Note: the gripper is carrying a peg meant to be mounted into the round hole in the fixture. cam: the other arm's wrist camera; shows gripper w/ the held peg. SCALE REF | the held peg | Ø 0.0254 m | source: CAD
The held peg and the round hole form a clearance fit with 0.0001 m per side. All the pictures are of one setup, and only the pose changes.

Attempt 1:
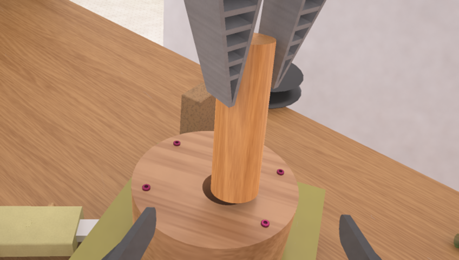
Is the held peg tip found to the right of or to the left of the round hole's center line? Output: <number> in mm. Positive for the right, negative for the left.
5
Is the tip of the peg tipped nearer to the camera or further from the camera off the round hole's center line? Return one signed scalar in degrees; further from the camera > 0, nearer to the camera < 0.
-10
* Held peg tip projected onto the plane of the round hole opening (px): [233, 194]

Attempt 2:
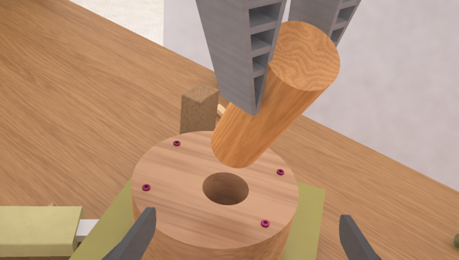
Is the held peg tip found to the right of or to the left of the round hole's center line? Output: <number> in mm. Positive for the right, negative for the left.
2
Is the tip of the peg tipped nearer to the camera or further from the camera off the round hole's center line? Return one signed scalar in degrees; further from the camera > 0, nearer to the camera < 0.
30
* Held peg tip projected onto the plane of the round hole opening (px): [228, 192]

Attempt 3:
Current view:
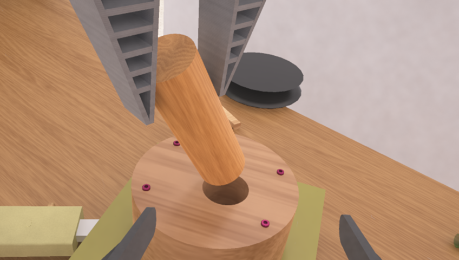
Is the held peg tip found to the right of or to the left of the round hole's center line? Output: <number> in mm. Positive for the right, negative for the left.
-4
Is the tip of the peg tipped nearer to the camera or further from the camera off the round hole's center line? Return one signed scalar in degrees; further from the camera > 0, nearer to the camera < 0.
21
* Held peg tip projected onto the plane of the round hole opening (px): [219, 182]

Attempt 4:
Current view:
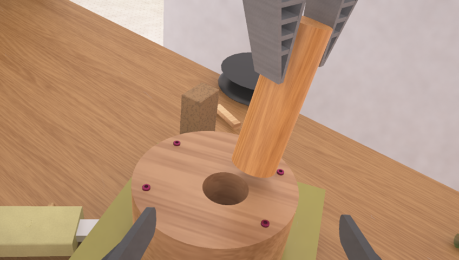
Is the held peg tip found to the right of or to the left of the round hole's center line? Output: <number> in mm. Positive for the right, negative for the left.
13
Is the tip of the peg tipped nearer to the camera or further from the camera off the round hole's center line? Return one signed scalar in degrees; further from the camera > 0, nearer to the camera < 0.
-10
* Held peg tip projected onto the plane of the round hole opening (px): [250, 179]
